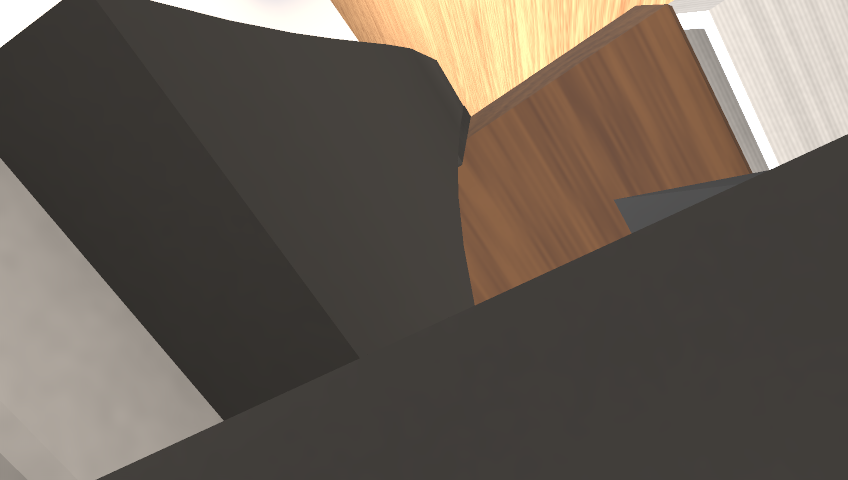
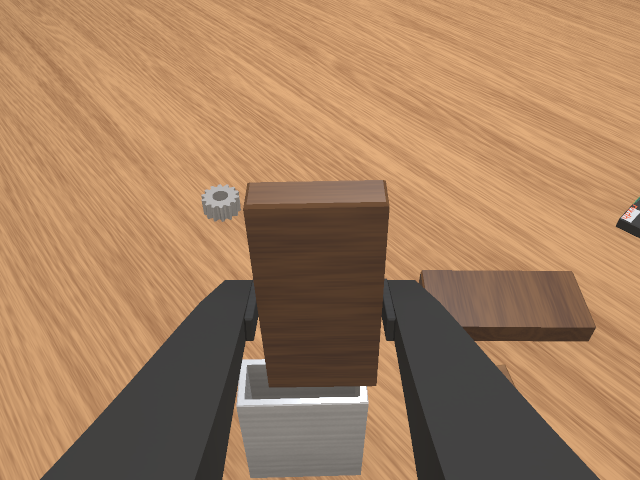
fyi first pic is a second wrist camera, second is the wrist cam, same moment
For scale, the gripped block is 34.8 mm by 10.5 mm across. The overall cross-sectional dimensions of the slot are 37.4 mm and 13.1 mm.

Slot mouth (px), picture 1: [730, 136]
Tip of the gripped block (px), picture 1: [704, 101]
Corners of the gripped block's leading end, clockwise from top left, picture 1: [645, 7], [672, 6], [762, 193], [731, 181]
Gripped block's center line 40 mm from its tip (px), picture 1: [488, 244]
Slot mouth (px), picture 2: [302, 380]
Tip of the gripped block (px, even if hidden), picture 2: [322, 374]
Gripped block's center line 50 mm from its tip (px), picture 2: [318, 266]
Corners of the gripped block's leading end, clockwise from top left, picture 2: [273, 364], [371, 362], [373, 385], [271, 386]
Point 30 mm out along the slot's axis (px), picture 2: [300, 323]
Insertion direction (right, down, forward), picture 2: [0.00, 0.72, 0.69]
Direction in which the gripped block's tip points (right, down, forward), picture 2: [0.02, 0.75, 0.66]
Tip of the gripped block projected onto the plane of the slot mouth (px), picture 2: [322, 375]
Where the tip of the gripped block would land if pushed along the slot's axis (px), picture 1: [708, 98]
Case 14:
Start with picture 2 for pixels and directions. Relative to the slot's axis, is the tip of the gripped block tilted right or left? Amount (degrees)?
Right, 1°
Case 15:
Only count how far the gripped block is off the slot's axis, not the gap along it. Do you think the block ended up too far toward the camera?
No
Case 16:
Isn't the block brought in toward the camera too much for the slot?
No
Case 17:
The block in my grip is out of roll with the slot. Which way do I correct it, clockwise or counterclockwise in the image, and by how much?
Counterclockwise, by 2°.
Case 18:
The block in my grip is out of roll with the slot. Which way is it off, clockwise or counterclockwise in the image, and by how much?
Clockwise, by 2°.
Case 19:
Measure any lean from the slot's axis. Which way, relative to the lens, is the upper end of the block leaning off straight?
Away from the lens
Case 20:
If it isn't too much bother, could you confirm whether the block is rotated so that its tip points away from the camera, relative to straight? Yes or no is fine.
No
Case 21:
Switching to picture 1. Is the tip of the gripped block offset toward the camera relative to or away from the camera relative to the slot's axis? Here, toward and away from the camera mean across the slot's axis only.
Toward
